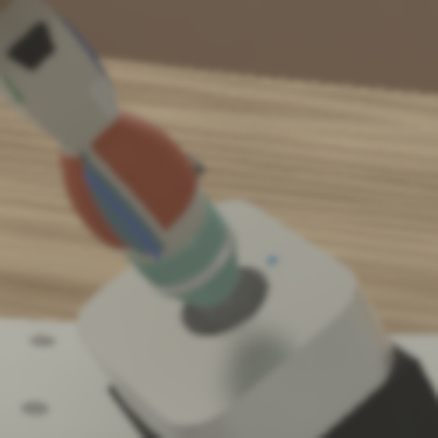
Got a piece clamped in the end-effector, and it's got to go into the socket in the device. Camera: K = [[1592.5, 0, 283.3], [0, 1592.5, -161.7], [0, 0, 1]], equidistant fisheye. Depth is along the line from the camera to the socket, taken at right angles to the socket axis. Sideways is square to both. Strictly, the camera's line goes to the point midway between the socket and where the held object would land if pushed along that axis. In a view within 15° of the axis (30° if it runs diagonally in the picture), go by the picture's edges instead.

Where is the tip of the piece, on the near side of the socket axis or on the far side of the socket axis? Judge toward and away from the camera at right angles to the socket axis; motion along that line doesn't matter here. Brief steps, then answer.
Tip at (215,285), socket at (224,300)
Gap along the axis ≈ 8.4 mm
Pushed straight in, it lands at (235,317)
Its miss has a component of 20.4 px to the near side
Scale that way ≈ 3.49 px/mm
Offset = 20.4 / 3.49 = 5.8 mm
So: near side

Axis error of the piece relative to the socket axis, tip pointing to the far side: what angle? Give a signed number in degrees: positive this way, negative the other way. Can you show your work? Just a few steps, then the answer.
Tip at (215,285)
50 mm back along its center line: (52,88)
If it were straight, that would be at (83,67)
The difference has a component of 0.5 px to the near side
At about 3.04 px/mm, that's 0.5 / 3.04 = 0.2 mm
Its rear end leans asin(0.2 / 50) = 0° that way
So: 0

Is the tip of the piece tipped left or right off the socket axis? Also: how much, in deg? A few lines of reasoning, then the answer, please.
Tip at (215,285)
50 mm back along its center line: (52,88)
If it were straight, that would be at (83,67)
The difference has a component of 37.6 px left
At about 6.37 px/mm, that's 37.6 / 6.37 = 5.9 mm
Its rear end leans asin(5.9 / 50) = 7° that way, so its tip points right
So: right, 7 degrees

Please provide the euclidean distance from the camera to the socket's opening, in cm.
28.7 cm

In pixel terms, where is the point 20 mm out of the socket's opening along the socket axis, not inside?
(176,222)

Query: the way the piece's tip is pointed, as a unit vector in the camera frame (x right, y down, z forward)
[0.49, 0.76, 0.43]
